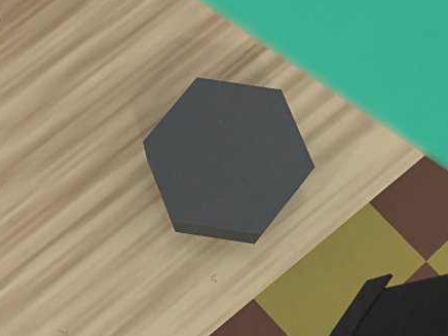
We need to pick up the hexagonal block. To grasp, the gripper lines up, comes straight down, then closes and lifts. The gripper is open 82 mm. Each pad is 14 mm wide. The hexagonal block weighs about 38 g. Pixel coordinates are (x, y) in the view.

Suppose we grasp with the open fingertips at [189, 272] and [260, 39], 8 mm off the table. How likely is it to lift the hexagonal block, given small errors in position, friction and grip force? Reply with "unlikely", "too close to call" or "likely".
likely
